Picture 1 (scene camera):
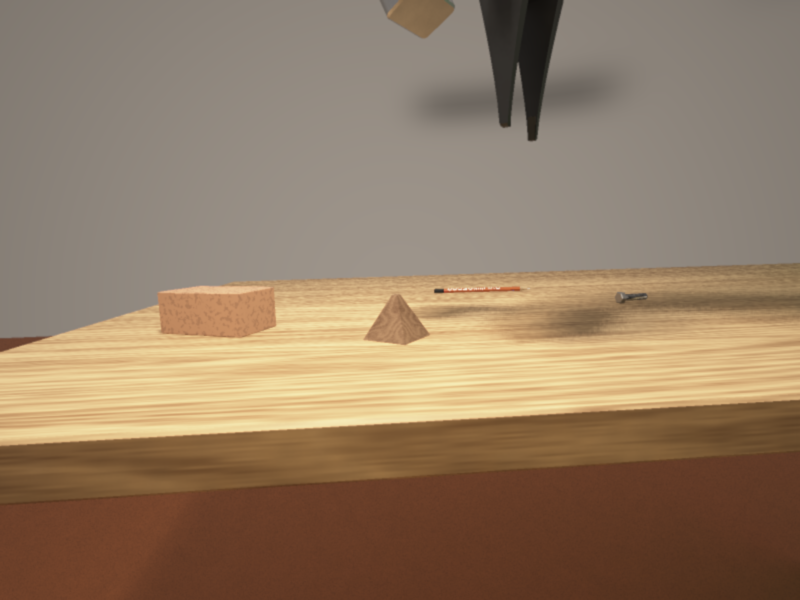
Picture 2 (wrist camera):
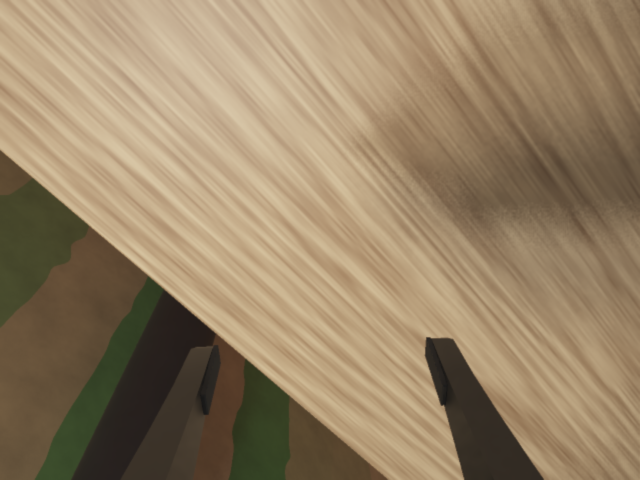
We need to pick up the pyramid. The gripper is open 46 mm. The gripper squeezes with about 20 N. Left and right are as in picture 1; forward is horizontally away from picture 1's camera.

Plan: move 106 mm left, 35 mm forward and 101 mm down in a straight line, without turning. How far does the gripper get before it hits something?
All the way
